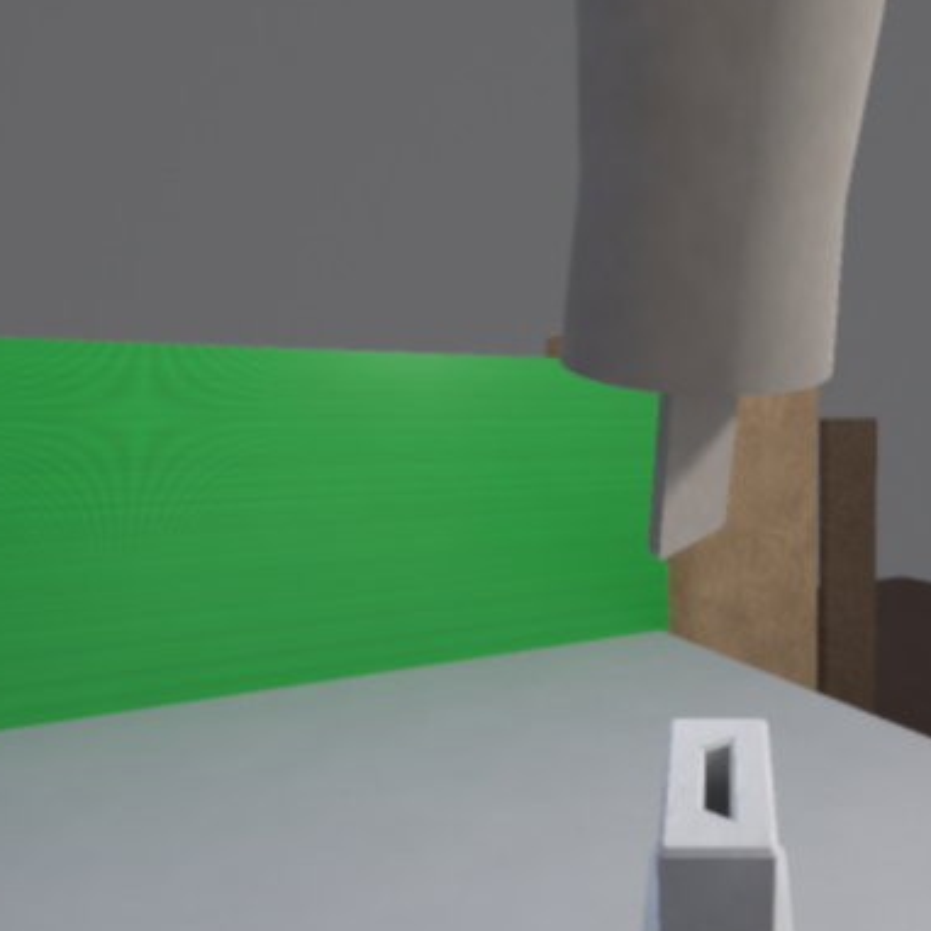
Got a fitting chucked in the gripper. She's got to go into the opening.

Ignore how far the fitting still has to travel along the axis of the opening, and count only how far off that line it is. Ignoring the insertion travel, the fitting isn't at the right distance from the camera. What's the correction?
Move it farther from the camera.
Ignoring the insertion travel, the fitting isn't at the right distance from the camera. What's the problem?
It's too close to the camera.
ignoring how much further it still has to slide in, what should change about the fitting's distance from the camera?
make it farther
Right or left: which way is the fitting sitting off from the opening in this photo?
left
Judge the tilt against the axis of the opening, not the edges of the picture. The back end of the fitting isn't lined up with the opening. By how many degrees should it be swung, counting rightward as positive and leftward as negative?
-6°
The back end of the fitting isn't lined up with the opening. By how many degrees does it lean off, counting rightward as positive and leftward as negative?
+6°
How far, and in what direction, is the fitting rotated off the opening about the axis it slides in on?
31 degrees clockwise
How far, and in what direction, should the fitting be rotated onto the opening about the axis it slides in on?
31 degrees counterclockwise
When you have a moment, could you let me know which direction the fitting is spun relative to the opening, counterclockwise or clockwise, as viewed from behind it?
Clockwise
